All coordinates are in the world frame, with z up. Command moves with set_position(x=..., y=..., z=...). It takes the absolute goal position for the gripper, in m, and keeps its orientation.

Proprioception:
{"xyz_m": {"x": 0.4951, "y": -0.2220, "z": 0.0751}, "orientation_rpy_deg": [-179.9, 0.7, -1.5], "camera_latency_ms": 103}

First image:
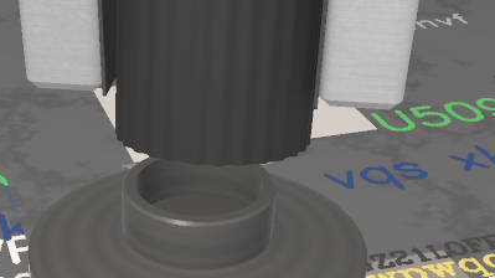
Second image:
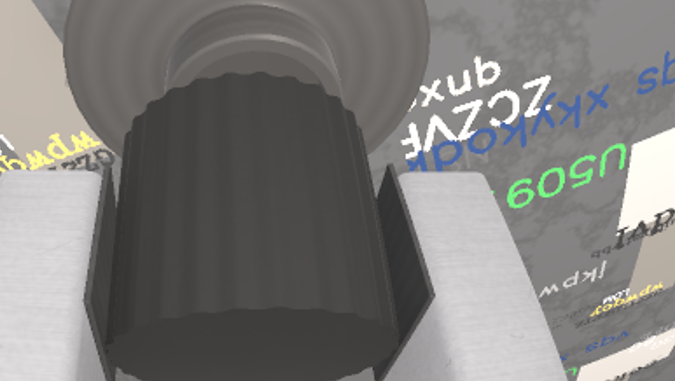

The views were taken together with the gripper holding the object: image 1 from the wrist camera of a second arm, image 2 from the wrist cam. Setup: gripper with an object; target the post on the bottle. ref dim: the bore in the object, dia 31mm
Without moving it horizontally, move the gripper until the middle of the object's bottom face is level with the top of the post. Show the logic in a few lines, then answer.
Now at {"x": 0.4951, "y": -0.2220, "z": 0.0751}
Move by {"x": 0.0000, "y": 0.0000, "z": -0.0097}
x: 0.4951 + 0.0000 = 0.4951
y: -0.2220 + 0.0000 = -0.2220
z: 0.0751 - 0.0097 = 0.0654
So: set_position(x=0.4951, y=-0.2220, z=0.0654)
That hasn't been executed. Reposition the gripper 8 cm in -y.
set_position(x=0.4951, y=-0.3020, z=0.0751)
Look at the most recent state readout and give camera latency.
103 ms
